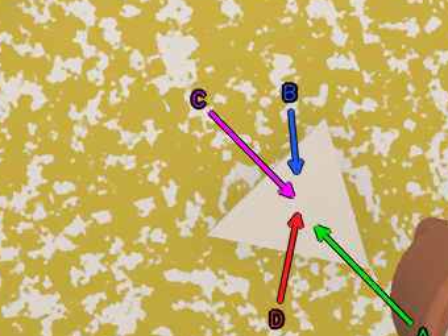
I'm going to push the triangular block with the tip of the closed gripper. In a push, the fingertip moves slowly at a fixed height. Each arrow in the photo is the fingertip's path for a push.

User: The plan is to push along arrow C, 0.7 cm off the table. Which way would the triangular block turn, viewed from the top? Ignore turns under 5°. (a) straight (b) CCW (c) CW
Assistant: a
